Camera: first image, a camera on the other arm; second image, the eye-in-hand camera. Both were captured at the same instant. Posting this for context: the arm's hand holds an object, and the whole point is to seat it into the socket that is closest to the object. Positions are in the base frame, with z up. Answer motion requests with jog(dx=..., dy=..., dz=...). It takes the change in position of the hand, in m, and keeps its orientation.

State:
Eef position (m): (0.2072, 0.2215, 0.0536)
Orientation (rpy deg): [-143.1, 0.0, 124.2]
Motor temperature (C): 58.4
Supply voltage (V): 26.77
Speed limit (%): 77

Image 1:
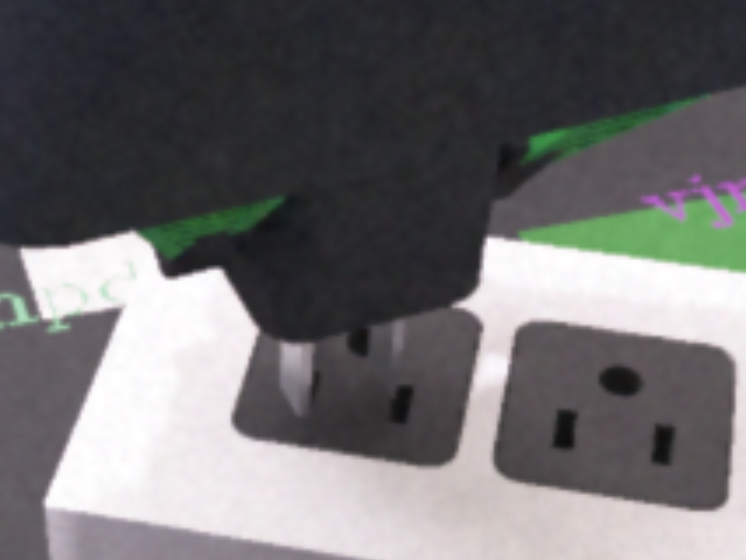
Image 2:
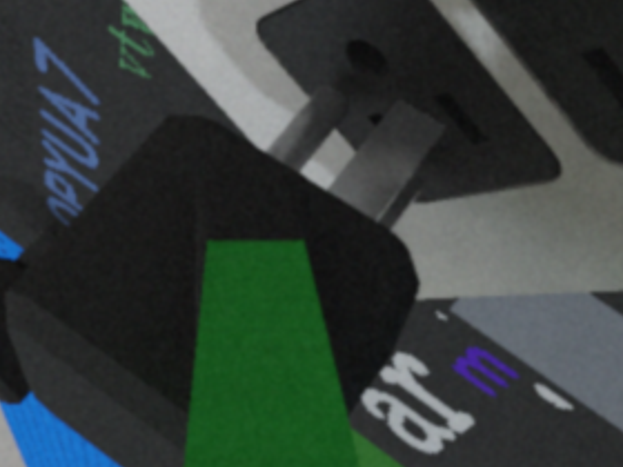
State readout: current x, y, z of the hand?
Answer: (0.2072, 0.2215, 0.0536)
